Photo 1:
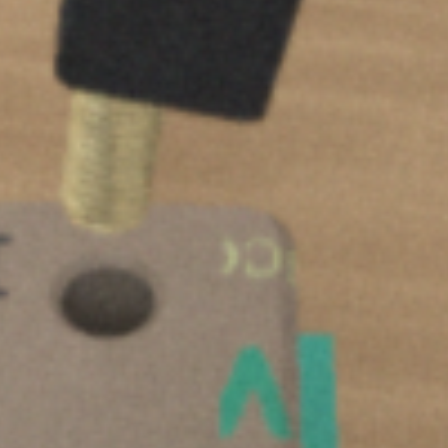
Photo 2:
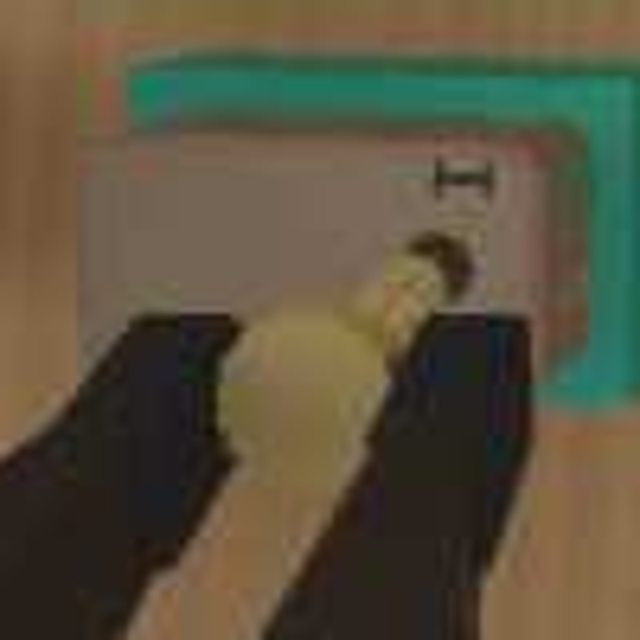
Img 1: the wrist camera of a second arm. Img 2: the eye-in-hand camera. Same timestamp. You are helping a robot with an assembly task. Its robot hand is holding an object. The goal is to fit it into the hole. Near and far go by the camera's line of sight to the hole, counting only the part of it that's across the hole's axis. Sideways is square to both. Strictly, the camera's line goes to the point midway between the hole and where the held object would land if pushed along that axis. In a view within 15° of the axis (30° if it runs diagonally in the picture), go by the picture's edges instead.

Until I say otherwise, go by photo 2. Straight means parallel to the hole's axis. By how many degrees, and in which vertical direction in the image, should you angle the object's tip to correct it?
7° down
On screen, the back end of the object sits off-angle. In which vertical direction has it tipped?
Down
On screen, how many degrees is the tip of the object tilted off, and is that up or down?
7°, up
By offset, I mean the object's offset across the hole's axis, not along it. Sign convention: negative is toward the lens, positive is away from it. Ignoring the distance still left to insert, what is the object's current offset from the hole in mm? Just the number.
-0.7
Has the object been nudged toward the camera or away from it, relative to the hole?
Toward it
